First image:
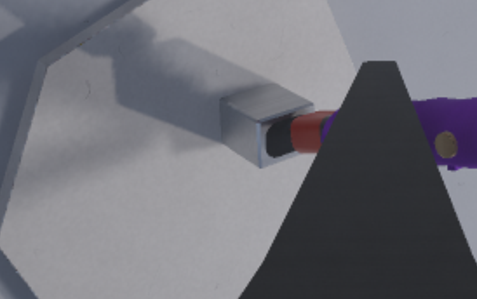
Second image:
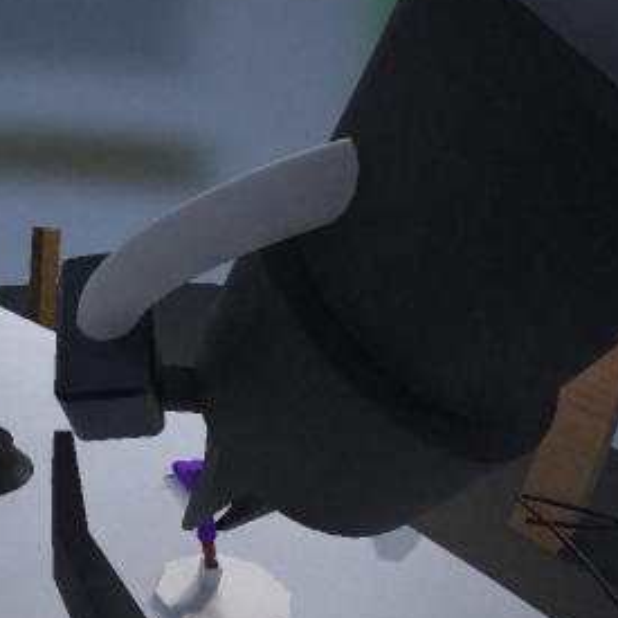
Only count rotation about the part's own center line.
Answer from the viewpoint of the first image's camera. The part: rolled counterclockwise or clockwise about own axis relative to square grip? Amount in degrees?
8° clockwise

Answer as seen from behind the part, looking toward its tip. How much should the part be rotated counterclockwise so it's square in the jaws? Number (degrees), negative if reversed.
8

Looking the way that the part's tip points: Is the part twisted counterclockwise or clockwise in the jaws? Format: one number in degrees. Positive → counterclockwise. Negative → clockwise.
-8

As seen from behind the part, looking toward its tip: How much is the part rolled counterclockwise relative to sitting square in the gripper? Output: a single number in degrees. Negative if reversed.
-8

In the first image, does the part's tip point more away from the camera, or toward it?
away
